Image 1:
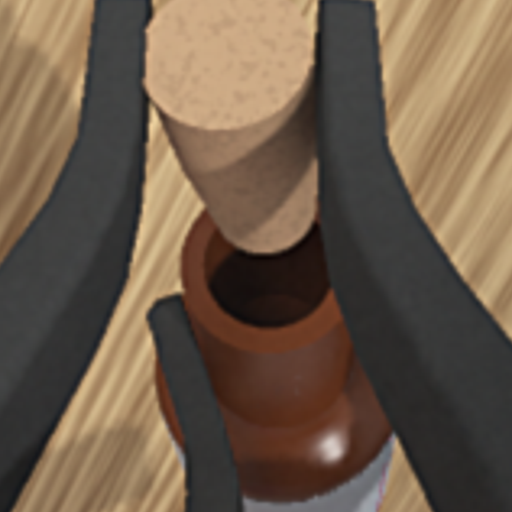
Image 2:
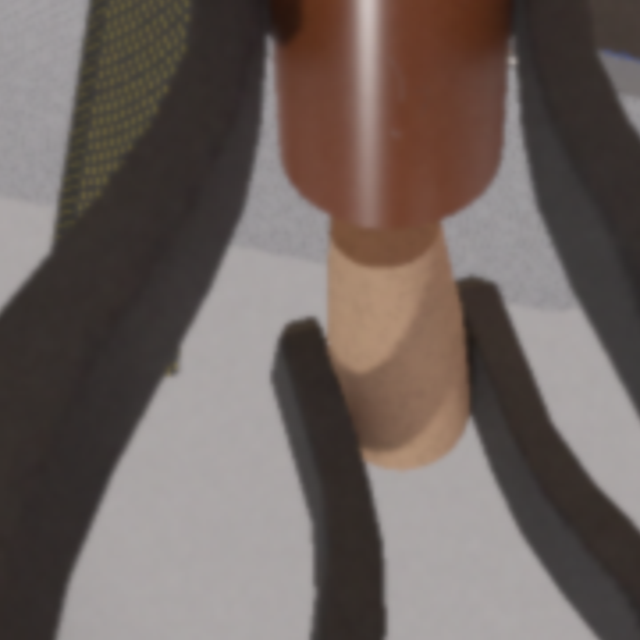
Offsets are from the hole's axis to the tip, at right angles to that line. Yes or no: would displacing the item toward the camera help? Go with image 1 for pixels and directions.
Yes

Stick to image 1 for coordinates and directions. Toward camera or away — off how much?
1.8 mm away from the camera.

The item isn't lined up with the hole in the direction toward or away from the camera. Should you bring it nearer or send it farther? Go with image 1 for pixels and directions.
Nearer

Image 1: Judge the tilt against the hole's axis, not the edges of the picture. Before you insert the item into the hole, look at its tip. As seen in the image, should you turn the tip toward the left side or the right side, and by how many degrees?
The left side, 3.9 degrees

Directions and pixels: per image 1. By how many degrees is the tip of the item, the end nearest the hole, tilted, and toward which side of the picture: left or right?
3.9° to the right
